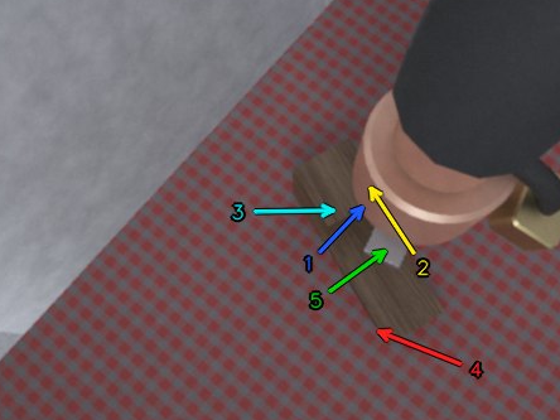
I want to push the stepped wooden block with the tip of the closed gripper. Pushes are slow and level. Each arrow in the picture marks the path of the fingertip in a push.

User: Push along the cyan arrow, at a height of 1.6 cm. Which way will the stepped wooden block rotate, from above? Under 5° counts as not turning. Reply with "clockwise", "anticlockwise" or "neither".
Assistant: clockwise
